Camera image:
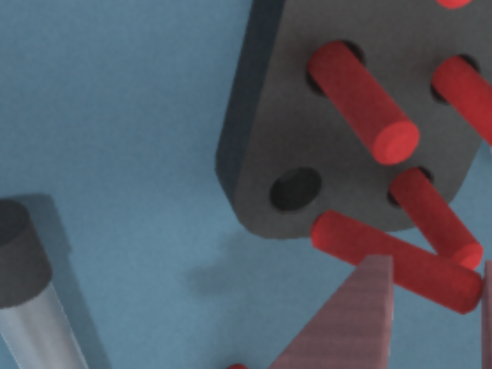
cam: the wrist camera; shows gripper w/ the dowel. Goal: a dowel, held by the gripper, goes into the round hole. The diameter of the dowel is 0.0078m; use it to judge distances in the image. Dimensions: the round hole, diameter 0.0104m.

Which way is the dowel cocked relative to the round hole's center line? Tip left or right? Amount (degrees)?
left, 31 degrees
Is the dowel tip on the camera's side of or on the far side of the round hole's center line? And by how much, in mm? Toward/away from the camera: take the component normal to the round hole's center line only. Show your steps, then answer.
Tip at (317,226), round hole at (297,191)
Gap along the axis ≈ 6.9 mm
Pushed straight in, it lands at (303,203)
Its miss has a component of 13.7 px away from the camera
Scale that way ≈ 3.7 px/mm
Offset = 13.7 / 3.7 = 3.7 mm
Answer: far side, 3.7 mm
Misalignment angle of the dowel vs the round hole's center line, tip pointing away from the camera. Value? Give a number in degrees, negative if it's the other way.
-13
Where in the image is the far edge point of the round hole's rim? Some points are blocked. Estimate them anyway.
(307,207)
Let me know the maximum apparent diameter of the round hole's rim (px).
56 px
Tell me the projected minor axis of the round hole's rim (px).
39 px
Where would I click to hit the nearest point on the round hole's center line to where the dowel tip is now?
(311,214)
